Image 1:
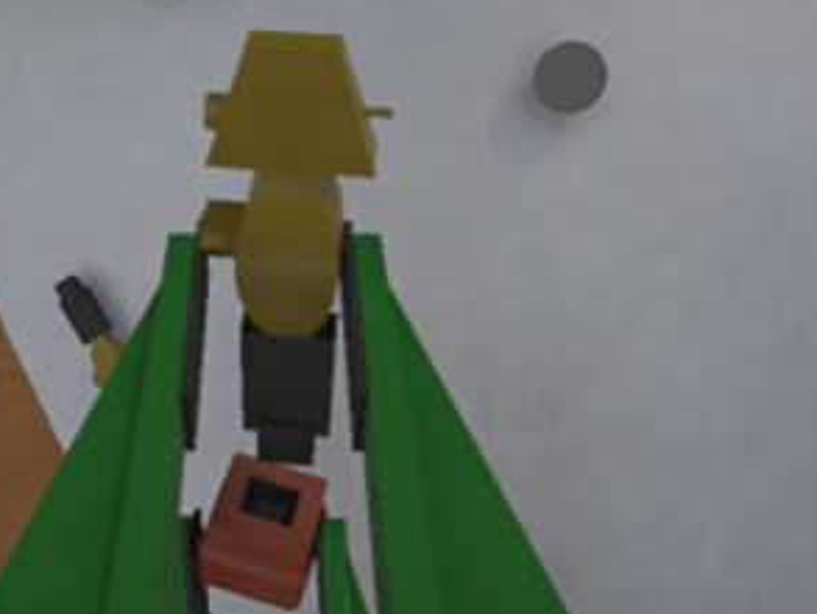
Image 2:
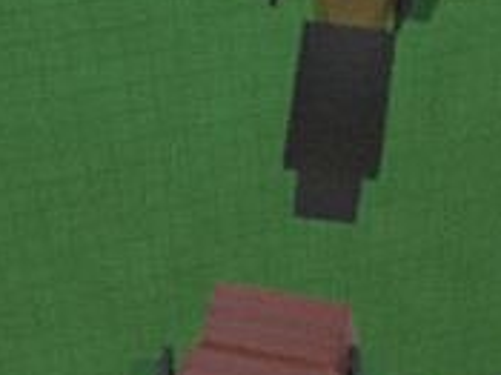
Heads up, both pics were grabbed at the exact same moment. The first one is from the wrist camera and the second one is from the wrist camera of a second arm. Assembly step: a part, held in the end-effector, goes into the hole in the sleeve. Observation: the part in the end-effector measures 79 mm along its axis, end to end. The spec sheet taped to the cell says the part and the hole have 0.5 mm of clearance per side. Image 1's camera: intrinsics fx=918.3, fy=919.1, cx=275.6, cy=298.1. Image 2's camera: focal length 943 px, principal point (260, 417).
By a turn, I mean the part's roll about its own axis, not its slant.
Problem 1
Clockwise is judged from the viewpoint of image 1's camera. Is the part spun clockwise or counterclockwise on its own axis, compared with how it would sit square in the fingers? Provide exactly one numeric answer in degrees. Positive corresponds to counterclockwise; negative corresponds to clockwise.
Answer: -6.5
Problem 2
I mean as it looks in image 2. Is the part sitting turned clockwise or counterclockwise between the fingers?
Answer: Counterclockwise
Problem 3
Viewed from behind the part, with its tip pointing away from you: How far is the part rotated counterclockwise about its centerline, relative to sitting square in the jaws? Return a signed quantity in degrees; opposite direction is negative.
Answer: -6.5
